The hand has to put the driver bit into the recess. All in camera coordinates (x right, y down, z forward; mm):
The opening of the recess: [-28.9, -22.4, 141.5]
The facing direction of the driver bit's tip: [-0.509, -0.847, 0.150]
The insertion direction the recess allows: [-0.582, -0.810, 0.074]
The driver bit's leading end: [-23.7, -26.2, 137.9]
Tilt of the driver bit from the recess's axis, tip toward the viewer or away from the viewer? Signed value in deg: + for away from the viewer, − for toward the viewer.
4.2
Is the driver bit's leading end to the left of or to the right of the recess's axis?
right
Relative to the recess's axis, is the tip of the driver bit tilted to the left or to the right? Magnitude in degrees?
right, 4.9°
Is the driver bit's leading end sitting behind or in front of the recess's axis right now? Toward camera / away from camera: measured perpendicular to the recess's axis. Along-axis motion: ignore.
in front
